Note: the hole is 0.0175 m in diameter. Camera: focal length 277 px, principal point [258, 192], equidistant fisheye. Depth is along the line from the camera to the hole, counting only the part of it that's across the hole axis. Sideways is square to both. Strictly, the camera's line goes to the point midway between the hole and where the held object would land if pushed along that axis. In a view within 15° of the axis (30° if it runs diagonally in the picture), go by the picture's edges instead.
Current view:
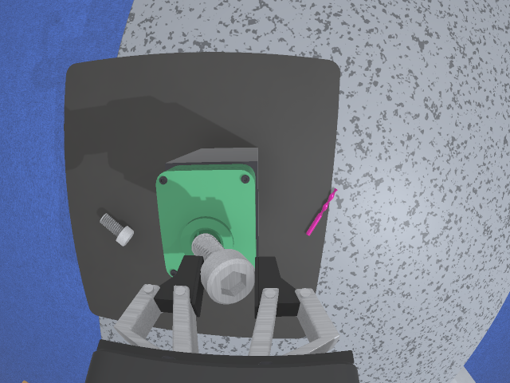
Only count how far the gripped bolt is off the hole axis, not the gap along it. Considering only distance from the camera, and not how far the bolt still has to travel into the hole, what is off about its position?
It is too close to the camera

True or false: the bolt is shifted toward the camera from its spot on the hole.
True

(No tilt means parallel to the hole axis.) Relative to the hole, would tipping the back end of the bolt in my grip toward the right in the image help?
No

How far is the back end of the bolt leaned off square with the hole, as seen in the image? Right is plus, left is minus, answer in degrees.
26°
